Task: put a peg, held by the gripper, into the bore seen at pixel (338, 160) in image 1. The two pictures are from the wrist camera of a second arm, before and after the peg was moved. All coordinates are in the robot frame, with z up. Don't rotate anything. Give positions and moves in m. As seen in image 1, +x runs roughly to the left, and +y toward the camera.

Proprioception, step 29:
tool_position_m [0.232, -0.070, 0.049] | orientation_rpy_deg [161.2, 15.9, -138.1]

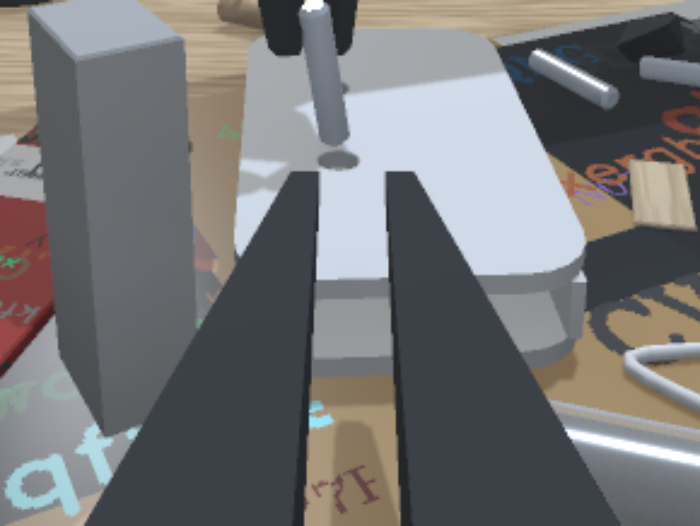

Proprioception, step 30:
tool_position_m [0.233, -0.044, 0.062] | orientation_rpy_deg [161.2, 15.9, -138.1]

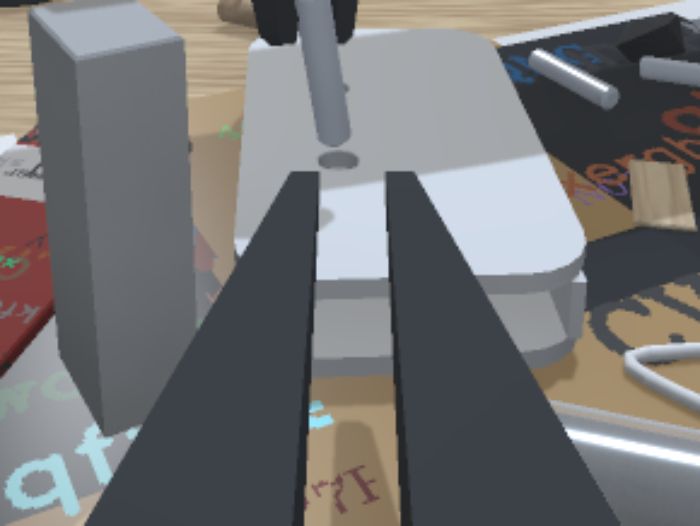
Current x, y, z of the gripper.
[0.233, -0.044, 0.062]

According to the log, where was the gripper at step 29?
[0.232, -0.070, 0.049]
